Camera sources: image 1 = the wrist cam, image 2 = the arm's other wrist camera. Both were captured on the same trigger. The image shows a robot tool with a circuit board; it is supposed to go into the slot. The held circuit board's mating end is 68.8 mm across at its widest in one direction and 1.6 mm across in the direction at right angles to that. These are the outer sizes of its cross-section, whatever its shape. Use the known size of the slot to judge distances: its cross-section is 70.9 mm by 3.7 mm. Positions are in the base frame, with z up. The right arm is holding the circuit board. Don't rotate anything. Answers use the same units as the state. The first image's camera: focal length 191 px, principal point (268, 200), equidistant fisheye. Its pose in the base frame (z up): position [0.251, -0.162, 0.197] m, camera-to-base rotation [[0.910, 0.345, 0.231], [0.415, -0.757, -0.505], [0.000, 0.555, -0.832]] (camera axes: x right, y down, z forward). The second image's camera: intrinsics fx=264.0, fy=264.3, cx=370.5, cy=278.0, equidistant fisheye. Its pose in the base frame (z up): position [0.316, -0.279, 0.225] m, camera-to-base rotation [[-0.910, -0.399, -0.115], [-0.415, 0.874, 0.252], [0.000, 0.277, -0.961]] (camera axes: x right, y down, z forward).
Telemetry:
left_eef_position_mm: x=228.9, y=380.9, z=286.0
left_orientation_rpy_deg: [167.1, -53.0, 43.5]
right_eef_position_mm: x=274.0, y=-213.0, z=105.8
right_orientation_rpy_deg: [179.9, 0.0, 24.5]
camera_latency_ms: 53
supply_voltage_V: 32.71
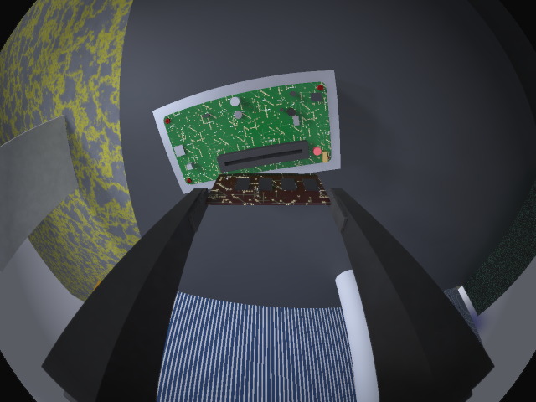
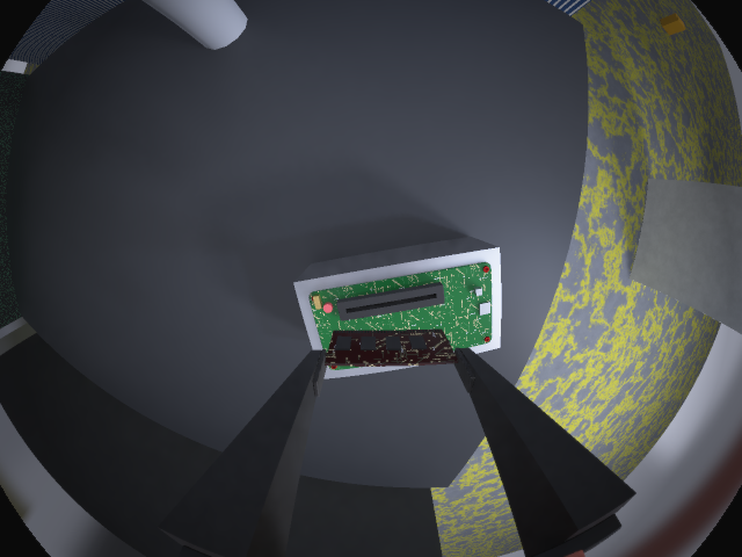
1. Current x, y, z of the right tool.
x=274.0, y=-213.0, z=105.8
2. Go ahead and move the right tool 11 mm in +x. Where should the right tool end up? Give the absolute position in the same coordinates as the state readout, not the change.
x=285.0, y=-213.0, z=105.8
